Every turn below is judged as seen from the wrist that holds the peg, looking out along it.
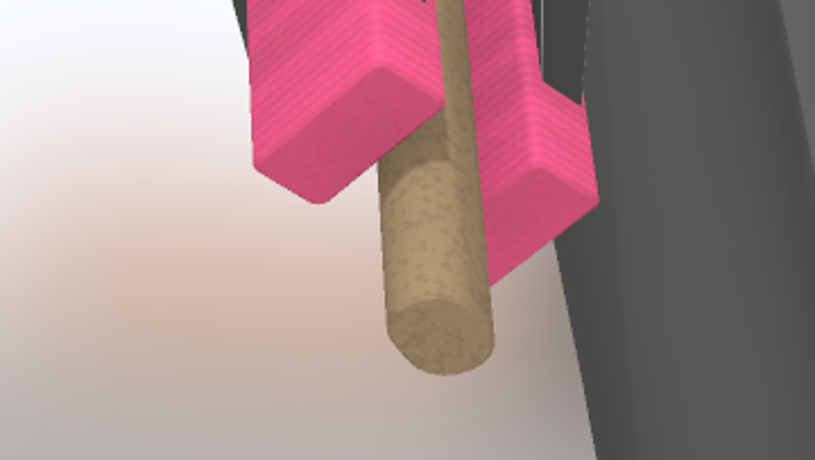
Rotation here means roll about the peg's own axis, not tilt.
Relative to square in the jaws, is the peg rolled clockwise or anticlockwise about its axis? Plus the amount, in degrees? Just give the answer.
anticlockwise, 18°
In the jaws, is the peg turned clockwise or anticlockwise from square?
anticlockwise
